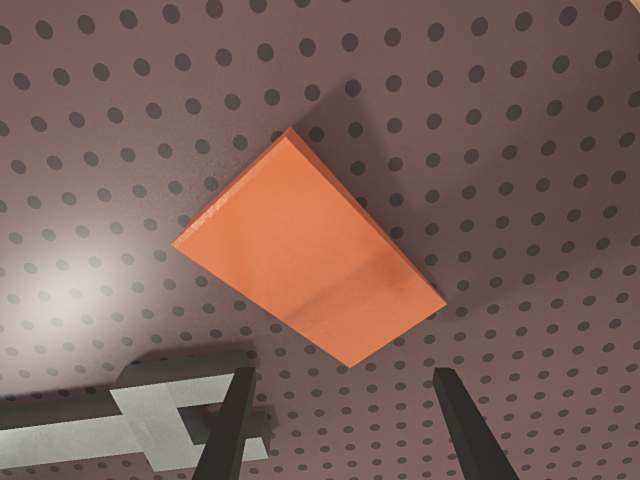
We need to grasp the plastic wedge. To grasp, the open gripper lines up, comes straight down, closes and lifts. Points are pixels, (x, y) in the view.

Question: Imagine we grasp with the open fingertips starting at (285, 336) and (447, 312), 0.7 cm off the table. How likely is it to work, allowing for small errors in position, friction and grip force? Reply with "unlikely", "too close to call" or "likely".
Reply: unlikely
